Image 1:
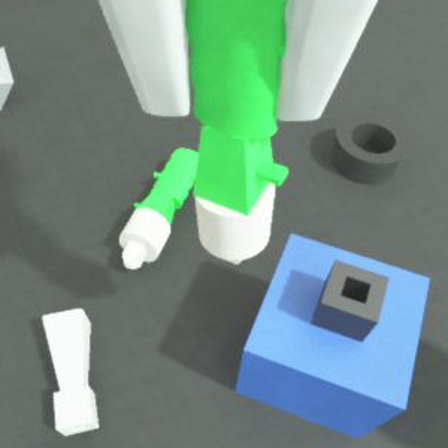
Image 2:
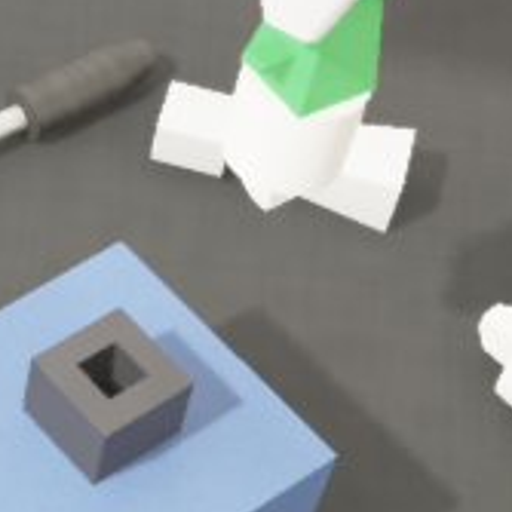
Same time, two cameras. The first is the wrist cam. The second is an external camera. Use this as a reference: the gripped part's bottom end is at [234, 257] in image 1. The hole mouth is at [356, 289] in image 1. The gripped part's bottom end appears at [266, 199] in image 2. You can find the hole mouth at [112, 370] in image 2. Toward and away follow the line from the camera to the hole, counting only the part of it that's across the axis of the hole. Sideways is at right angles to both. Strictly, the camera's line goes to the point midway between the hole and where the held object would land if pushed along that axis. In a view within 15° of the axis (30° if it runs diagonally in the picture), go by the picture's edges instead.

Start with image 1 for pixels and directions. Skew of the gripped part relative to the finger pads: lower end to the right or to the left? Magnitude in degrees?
Right, 2.2°
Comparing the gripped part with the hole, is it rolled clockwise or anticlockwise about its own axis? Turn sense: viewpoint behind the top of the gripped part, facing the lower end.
Clockwise
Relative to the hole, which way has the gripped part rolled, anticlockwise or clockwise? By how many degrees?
Clockwise, 6.4°
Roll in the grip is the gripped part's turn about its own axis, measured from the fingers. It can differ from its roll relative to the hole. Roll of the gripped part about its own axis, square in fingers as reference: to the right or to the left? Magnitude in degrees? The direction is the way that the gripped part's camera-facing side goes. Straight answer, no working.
Left, 25.9°
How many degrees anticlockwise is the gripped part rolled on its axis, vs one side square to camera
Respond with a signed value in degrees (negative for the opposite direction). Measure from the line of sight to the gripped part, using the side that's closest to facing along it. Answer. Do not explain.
-27.0
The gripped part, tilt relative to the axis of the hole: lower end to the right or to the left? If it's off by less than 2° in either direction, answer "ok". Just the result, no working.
Right
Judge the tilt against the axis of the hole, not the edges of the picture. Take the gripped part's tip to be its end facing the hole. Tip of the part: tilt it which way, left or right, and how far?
3.4° to the left
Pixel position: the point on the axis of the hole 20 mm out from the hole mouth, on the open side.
[390, 233]
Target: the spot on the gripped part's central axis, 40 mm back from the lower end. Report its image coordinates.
[234, 80]
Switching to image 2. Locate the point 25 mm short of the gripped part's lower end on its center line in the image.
[315, 49]
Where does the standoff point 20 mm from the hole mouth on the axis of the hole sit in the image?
[136, 266]
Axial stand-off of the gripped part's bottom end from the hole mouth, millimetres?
5 mm
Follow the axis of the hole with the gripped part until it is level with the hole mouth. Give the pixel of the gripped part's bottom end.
[258, 226]
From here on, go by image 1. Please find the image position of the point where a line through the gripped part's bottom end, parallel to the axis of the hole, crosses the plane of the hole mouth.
[232, 271]
